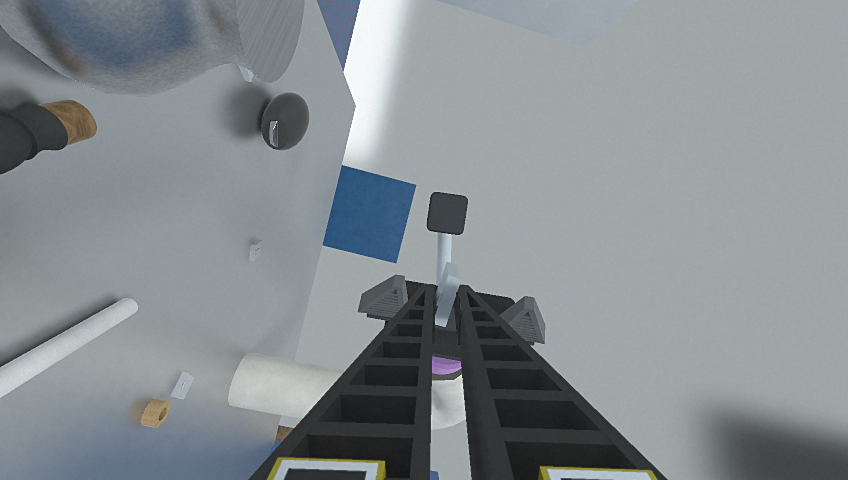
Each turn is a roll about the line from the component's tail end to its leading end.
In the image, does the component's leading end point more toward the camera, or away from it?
Away
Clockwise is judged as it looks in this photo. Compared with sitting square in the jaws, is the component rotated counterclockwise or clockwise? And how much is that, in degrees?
Clockwise, 15°
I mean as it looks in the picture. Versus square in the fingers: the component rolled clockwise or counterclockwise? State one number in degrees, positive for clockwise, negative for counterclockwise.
15
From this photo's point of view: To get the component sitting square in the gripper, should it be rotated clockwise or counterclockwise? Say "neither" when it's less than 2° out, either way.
Counterclockwise
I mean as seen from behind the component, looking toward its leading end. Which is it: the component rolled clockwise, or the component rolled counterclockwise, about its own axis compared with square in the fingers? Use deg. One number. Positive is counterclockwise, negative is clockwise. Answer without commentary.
-15
